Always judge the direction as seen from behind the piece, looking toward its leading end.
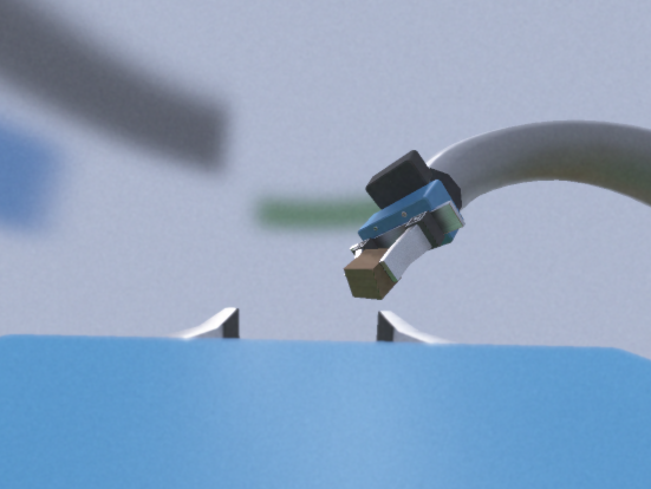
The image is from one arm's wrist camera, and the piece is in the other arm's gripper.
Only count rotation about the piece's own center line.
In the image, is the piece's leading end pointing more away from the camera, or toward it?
Toward
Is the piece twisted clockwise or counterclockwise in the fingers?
Counterclockwise
